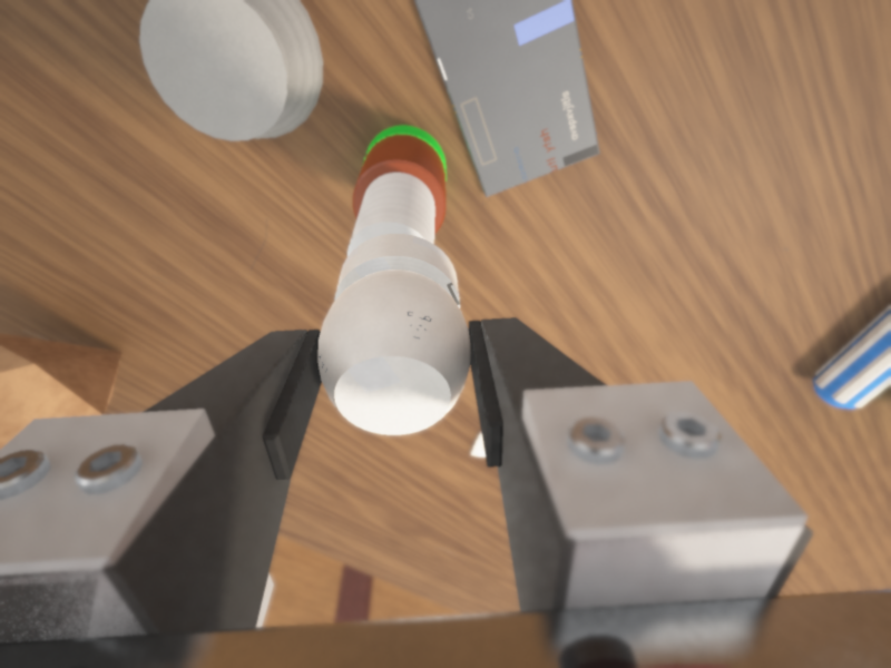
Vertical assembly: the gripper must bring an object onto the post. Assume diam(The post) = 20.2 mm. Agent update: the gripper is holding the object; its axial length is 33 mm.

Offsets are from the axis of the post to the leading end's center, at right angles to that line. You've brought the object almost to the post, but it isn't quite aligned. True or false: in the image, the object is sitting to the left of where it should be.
False

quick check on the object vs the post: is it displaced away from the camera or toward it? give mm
toward the camera, 1.1 mm

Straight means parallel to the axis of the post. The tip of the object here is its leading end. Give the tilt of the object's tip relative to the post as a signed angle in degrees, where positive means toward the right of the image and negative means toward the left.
-2°

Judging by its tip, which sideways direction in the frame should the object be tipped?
Right

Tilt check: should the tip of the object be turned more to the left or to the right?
right
